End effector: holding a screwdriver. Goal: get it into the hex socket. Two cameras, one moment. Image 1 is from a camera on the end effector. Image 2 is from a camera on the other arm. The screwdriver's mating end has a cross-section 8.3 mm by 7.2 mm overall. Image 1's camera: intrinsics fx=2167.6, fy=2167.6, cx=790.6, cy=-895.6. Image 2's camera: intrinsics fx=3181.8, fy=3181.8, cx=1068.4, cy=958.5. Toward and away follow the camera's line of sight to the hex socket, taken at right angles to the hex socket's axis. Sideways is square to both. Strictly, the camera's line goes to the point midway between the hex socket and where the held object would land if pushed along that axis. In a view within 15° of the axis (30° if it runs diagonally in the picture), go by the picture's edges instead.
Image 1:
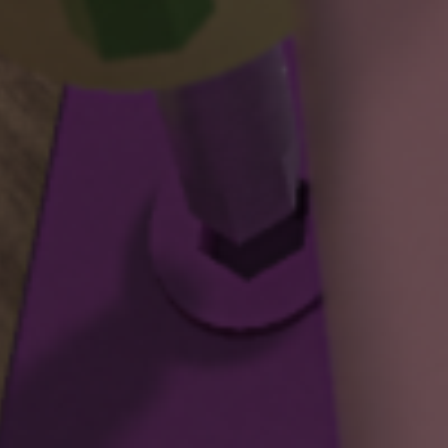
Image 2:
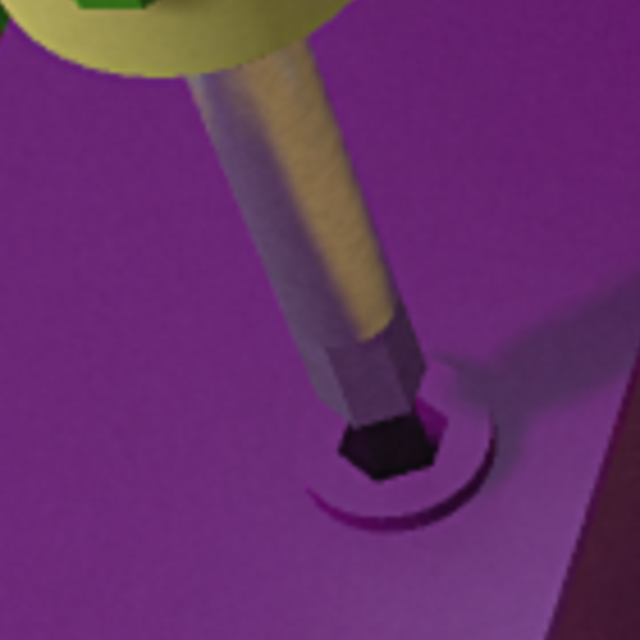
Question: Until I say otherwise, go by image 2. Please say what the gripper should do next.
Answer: It's lined up and straight, so push it straight in.
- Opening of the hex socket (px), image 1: [255, 216]
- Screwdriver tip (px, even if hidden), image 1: [247, 185]
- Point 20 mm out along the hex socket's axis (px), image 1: [226, 104]
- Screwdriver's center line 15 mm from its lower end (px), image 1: [225, 98]
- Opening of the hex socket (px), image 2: [393, 436]
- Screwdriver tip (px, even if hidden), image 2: [374, 386]
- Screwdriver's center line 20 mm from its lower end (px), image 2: [305, 208]
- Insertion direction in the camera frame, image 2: [0.04, 0.45, 0.89]
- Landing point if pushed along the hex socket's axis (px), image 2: [393, 435]
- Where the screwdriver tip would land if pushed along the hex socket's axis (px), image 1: [255, 217]
